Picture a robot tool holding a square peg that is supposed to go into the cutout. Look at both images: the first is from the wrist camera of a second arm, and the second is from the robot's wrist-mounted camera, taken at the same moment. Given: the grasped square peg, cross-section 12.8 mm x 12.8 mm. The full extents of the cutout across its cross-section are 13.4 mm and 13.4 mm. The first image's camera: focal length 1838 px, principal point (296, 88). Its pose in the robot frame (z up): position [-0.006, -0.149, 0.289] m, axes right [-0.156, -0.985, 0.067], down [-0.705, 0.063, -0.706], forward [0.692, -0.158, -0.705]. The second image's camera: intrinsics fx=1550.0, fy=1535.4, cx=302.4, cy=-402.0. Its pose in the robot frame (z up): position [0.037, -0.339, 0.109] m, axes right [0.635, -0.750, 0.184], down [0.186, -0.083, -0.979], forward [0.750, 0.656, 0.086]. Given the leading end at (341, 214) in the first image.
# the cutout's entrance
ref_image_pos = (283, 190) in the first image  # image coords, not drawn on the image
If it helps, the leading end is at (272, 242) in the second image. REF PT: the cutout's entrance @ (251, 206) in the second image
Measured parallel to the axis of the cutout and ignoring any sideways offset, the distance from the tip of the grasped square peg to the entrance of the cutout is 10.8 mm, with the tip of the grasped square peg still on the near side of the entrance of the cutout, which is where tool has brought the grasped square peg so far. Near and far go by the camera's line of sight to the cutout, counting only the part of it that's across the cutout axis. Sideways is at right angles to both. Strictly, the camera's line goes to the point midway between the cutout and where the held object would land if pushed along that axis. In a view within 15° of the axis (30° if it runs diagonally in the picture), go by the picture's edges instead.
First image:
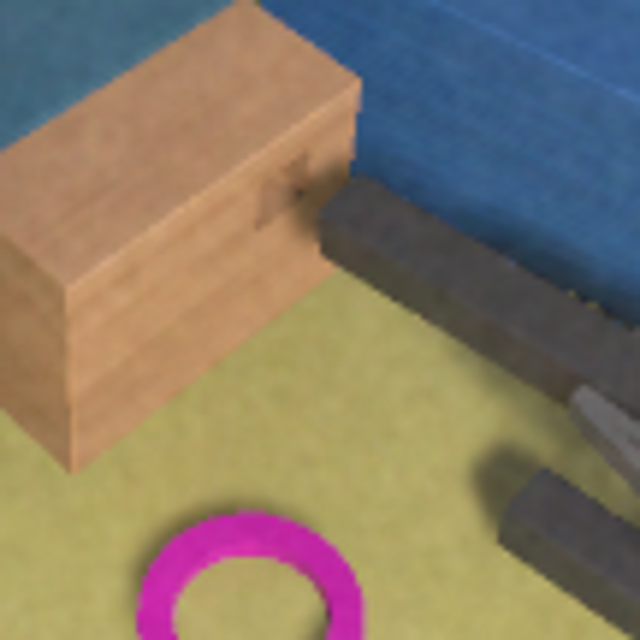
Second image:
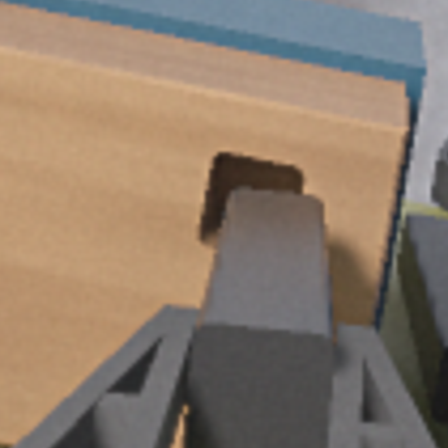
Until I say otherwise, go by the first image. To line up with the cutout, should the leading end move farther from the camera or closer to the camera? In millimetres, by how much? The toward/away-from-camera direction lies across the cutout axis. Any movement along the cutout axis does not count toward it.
3 mm closer
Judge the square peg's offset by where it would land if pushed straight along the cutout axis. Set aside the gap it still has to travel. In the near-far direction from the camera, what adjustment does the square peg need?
Move it nearer the camera.
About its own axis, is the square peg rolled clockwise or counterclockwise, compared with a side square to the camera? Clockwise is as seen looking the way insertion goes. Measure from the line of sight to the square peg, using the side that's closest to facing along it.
Clockwise
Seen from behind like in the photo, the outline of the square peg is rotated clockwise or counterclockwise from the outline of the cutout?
counterclockwise
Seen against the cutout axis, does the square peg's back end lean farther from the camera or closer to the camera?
Closer
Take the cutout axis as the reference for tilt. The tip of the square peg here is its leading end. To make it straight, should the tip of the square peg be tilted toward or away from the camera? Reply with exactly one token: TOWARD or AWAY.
TOWARD
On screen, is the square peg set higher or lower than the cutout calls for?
higher
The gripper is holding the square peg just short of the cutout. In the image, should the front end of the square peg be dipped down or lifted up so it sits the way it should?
up
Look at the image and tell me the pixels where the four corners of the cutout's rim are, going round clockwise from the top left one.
(259, 184), (311, 146), (305, 196), (255, 233)
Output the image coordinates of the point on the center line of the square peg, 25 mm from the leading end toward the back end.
(451, 281)
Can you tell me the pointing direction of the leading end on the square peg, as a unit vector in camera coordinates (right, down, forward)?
[-0.75, -0.42, 0.52]
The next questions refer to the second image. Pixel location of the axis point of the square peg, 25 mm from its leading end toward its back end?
(268, 285)
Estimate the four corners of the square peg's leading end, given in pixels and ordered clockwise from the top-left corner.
(229, 187), (325, 196), (316, 298), (219, 288)
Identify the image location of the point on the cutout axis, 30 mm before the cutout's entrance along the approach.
(230, 279)
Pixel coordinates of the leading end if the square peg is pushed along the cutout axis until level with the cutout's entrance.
(278, 217)
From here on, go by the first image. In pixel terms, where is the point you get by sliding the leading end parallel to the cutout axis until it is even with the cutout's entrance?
(297, 182)
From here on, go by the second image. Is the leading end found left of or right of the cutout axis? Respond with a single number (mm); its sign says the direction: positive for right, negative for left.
+4
